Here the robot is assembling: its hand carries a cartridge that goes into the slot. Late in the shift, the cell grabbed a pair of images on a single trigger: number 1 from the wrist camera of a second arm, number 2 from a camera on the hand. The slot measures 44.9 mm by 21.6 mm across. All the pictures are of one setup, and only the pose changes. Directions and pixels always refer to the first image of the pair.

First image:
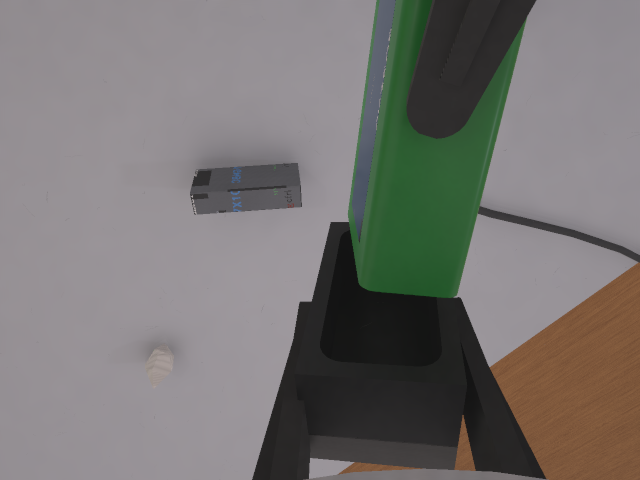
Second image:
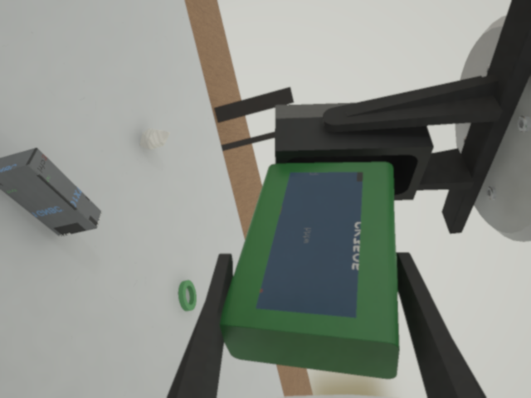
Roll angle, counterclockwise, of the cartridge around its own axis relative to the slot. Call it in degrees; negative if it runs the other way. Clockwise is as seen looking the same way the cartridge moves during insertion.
7.9

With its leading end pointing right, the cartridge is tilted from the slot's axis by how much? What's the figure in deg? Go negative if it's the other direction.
-8.3

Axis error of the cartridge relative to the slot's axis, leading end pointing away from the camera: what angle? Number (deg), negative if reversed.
-9.9

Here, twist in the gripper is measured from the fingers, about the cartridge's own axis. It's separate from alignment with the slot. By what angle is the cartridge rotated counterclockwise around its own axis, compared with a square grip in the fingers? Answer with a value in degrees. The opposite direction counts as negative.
7.2
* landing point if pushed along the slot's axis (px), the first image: [393, 264]

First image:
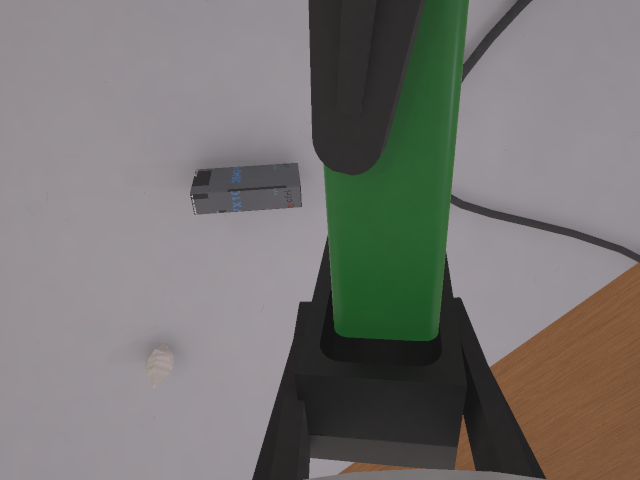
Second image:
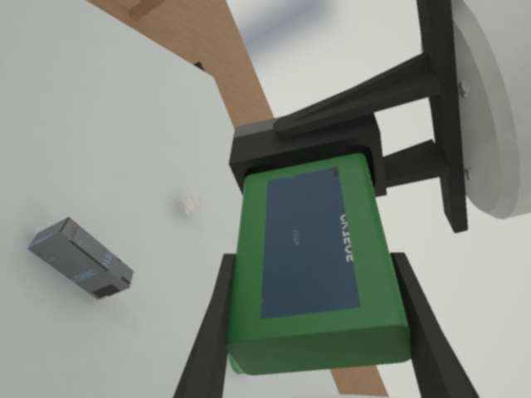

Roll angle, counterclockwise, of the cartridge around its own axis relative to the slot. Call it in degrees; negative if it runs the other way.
0.0

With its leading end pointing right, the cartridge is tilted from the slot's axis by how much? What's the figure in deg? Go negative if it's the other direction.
0.1

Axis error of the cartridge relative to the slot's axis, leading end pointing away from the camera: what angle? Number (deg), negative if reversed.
0.0

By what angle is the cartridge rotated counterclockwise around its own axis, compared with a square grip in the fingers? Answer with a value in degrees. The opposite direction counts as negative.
12.9
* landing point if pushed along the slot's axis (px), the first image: [387, 281]

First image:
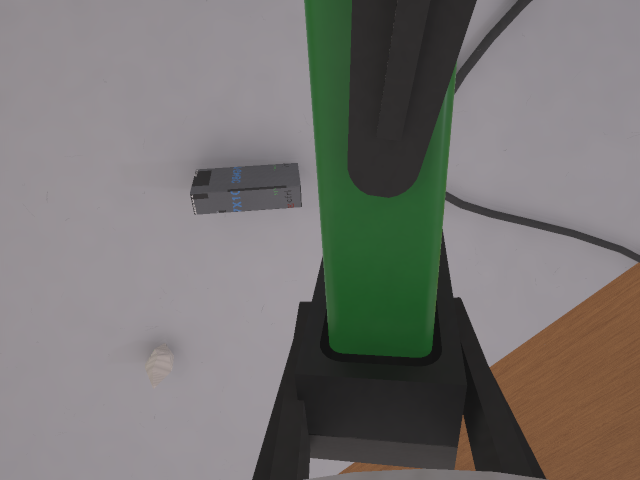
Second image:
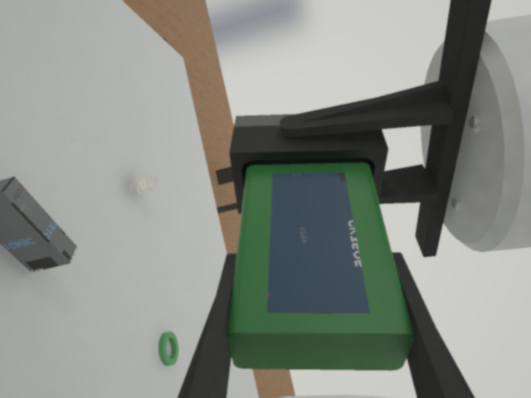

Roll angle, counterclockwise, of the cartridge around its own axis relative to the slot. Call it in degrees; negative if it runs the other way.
0.0

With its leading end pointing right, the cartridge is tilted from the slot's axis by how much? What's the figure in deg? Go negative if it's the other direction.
0.0

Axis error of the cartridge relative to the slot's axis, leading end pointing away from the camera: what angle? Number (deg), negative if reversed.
0.0

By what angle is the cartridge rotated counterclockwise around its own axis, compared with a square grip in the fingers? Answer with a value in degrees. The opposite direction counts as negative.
0.0
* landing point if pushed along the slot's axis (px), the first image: [382, 283]
